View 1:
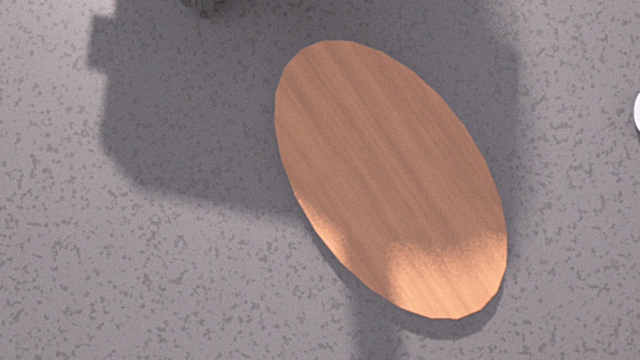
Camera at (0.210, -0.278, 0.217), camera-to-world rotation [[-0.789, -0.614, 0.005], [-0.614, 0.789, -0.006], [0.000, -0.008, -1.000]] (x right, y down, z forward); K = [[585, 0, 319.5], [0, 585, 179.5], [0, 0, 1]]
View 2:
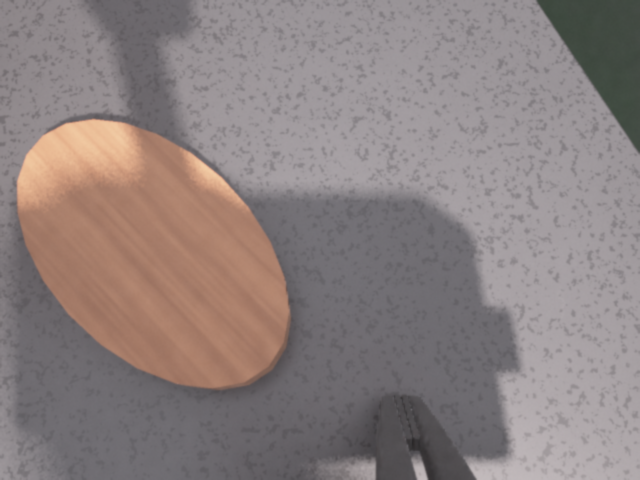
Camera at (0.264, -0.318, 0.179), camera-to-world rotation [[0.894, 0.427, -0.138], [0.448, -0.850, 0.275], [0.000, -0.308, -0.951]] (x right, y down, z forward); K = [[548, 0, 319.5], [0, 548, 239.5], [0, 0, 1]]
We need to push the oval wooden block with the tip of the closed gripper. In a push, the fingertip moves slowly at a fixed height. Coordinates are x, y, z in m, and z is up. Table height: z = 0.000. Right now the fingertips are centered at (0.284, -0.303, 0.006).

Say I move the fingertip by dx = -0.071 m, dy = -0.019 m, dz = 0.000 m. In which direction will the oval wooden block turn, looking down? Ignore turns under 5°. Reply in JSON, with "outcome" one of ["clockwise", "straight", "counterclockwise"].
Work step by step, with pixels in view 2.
The push goes from (400, 400) to (166, 351).
In view 2, it goes mostly left.
The center of mass is at (153, 248).
The push's line passes below the center of mass.
Pushing left, below the center of mass, turns it clockwise.
Answer: {"outcome": "clockwise"}
